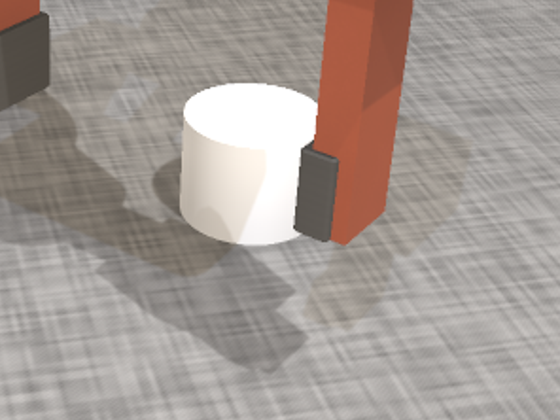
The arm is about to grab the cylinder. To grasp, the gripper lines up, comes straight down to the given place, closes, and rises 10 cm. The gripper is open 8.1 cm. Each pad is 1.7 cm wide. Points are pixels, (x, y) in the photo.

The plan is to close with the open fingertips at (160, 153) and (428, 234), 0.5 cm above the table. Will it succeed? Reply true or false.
true
